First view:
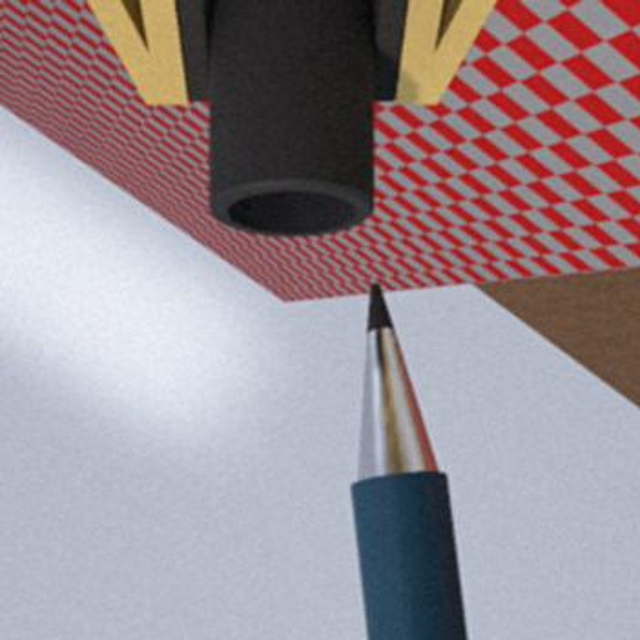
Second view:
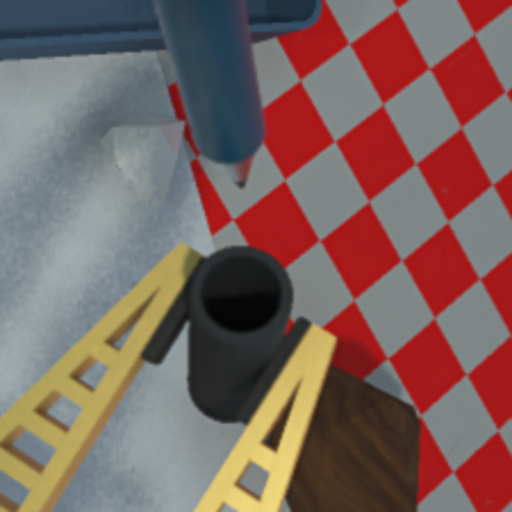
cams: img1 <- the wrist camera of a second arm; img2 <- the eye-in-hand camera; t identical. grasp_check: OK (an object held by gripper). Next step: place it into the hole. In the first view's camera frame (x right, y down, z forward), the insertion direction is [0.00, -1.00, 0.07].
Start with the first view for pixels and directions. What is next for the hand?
Tilt the object's rear end 6 deg to the left and 3 deg away from the viewer, pivoting on its leading end. Shift the object 7.4 mm to the left and 12.5 mm toward the viewer. Then push it straight in.
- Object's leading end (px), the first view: (375, 284)
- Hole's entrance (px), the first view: (291, 213)
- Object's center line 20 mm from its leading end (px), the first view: (399, 491)
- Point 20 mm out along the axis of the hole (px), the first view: (291, 447)
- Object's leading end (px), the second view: (241, 185)
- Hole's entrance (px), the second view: (241, 293)
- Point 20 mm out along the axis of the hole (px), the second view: (247, 247)
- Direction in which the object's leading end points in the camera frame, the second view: [0.18, 0.32, 0.93]
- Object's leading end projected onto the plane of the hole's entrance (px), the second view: (240, 192)
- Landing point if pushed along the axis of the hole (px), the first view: (374, 255)
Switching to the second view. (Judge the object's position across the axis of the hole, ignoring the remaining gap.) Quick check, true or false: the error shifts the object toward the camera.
False
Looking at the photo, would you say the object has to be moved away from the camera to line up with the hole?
No
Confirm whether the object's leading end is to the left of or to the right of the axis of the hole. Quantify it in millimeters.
1.7 mm left
